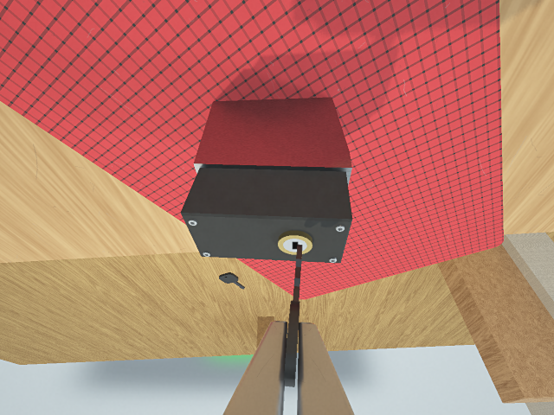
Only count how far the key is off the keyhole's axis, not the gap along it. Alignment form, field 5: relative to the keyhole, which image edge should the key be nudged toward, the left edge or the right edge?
Left edge
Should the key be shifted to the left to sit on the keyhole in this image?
Yes
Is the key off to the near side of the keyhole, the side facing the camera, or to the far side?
near
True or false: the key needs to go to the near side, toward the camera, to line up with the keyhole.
False
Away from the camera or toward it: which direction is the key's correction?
Away from the camera.
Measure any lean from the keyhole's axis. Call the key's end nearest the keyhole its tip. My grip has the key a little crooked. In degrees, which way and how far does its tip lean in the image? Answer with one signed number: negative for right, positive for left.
-2°
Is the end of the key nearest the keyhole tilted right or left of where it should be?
right
